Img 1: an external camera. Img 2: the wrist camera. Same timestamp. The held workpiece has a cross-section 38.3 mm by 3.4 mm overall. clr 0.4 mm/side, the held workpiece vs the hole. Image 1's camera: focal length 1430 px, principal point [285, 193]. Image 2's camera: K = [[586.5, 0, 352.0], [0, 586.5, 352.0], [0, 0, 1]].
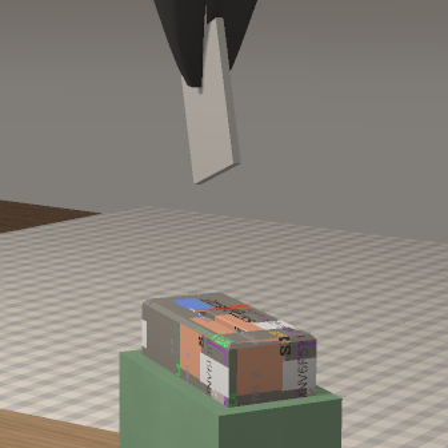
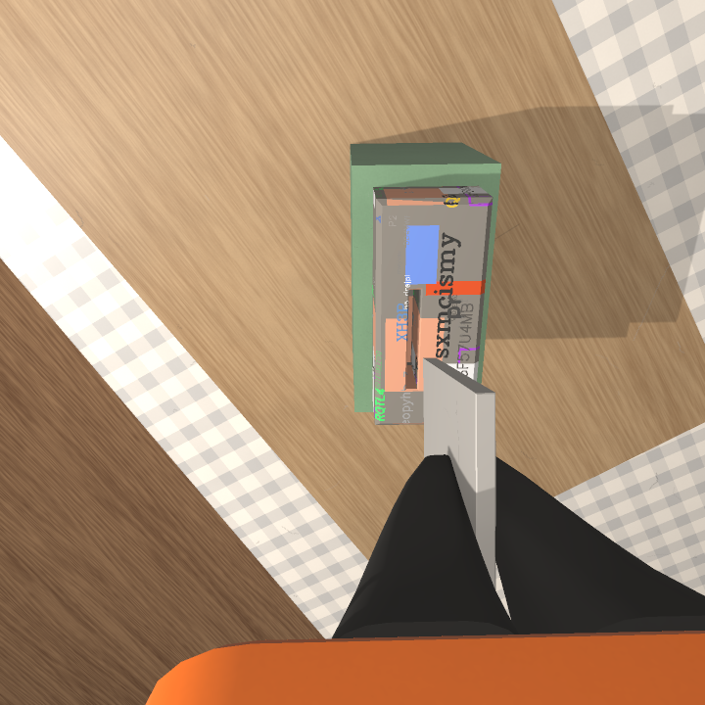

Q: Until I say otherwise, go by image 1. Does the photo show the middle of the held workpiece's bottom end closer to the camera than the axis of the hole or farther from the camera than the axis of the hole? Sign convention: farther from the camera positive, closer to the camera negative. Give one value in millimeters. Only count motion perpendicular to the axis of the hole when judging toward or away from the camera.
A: -0.1

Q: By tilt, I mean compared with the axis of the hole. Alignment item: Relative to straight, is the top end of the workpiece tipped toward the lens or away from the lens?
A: The top end is tipped 18° away from the lens.

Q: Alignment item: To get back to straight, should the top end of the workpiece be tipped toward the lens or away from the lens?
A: The top end should be tipped 18° toward the lens.

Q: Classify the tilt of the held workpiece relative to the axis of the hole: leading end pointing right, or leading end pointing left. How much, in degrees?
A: Right, 7°
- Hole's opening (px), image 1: [220, 320]
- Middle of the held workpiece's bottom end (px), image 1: [216, 174]
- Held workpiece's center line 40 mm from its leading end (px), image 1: [205, 77]
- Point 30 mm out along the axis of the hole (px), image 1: [221, 247]
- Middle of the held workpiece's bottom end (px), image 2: [430, 429]
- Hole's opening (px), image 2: [413, 341]
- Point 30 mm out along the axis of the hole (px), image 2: [423, 380]
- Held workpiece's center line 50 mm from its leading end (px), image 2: [473, 489]
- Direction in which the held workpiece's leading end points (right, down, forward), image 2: [-0.03, -0.09, 1.00]
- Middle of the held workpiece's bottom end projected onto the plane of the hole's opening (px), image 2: [408, 339]
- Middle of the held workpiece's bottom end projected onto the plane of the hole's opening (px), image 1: [215, 320]

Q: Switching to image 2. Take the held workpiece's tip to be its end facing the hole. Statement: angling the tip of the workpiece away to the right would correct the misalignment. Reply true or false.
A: true
